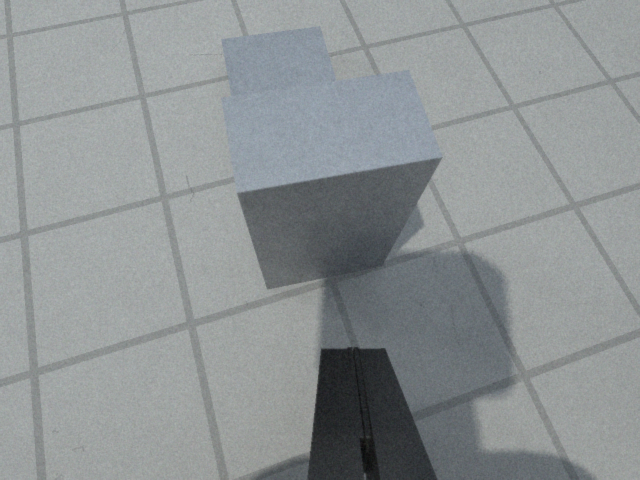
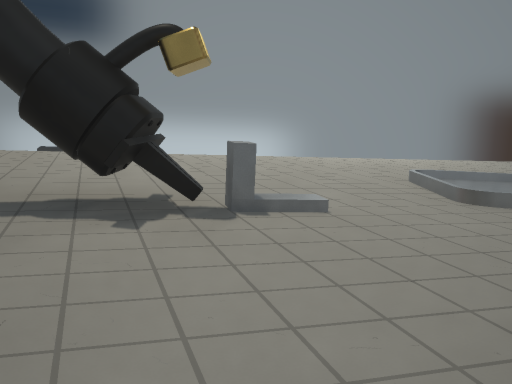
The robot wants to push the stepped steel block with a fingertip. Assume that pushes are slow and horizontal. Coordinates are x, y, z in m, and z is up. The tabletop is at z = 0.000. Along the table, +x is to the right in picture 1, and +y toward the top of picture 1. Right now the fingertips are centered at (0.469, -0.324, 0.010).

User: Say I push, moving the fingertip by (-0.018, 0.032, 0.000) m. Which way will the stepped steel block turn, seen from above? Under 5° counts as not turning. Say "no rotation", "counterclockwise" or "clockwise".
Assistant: clockwise

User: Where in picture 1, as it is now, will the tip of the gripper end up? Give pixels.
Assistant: (271, 226)

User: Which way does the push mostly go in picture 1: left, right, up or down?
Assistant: up

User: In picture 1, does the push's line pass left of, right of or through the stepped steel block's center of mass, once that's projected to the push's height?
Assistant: Left of it

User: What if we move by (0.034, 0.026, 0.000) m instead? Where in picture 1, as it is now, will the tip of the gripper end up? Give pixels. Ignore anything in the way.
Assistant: (491, 250)
